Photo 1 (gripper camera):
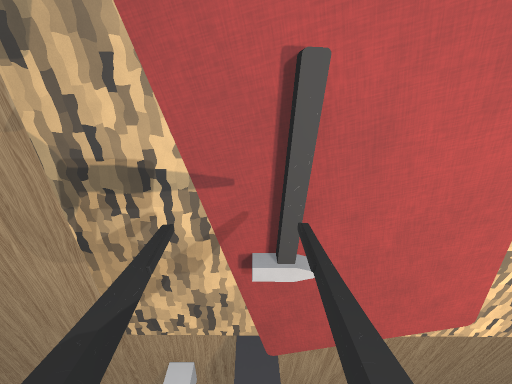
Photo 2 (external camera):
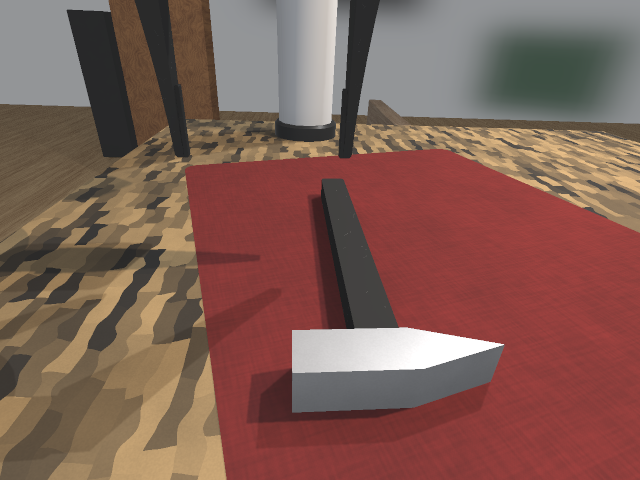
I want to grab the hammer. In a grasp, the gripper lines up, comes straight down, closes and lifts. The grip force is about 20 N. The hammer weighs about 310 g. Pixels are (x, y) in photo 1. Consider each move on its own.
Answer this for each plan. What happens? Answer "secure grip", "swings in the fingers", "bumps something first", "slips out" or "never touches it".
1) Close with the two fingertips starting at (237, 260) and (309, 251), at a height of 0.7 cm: secure grip
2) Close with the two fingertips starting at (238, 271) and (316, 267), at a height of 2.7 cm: never touches it
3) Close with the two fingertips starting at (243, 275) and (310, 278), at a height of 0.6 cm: never touches it
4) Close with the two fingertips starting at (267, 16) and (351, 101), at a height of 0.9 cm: swings in the fingers
